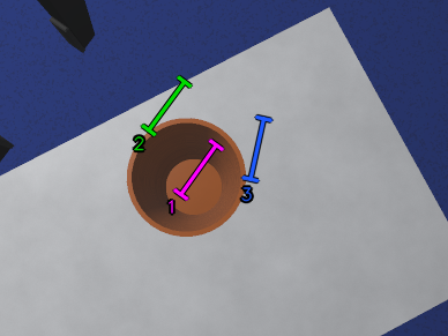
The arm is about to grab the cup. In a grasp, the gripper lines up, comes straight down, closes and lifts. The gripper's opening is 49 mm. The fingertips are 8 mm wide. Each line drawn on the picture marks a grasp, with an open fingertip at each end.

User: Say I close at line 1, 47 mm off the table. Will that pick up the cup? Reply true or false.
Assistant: false
